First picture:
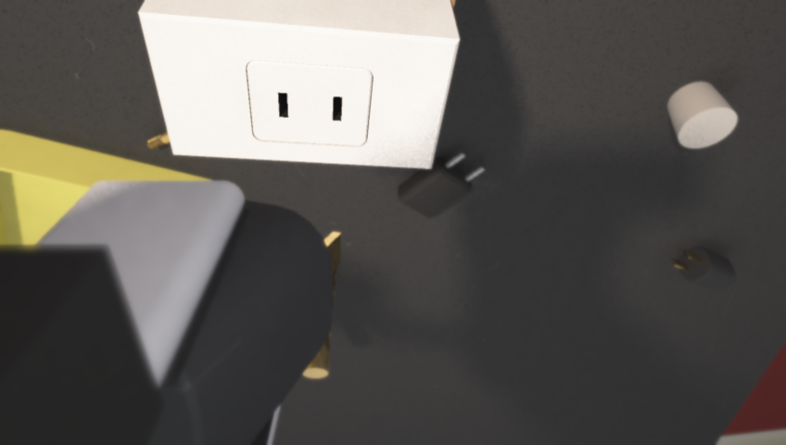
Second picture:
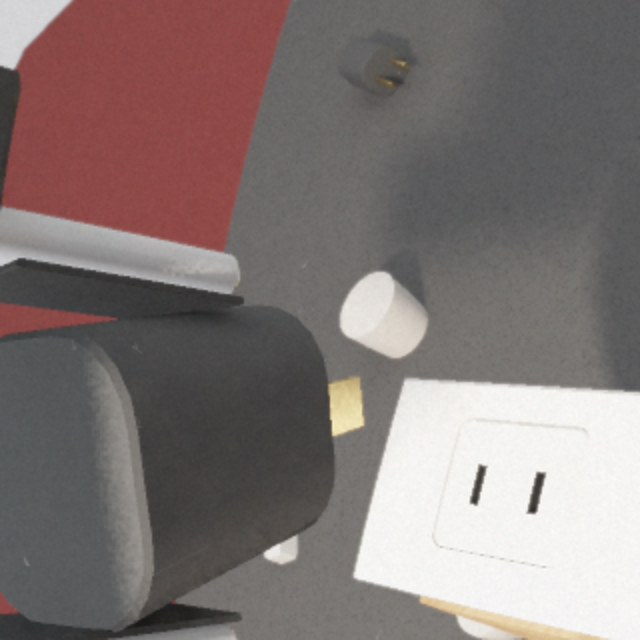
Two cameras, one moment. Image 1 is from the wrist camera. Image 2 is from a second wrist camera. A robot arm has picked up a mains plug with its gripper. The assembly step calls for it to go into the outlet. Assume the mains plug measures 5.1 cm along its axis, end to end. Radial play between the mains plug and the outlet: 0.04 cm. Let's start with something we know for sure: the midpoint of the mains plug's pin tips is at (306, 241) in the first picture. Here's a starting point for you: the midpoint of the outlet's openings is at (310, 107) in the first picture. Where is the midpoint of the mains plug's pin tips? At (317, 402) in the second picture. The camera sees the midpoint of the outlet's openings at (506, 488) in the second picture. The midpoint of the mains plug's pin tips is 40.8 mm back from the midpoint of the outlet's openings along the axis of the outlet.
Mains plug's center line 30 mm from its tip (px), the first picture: (213, 320)
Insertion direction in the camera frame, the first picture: [-0.05, -0.74, 0.67]
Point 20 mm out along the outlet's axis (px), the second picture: (424, 454)
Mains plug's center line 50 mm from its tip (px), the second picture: (52, 483)
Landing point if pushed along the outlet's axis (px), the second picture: (501, 481)
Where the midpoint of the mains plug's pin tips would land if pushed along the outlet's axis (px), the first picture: (317, 111)
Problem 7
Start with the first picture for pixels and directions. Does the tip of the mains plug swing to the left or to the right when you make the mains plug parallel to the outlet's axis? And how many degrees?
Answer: Left, 23 degrees
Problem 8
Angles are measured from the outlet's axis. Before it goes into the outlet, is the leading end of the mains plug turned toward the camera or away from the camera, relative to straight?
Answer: away
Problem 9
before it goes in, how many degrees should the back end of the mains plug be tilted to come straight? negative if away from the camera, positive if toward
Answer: -24°
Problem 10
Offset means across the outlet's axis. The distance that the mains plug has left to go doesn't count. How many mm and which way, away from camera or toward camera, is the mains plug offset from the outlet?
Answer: 1.0 mm away from the camera.
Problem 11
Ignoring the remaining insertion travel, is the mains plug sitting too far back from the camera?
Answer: Yes.
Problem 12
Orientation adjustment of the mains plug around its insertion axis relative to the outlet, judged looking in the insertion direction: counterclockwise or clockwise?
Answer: clockwise
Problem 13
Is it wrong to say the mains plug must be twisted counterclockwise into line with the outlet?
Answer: Yes
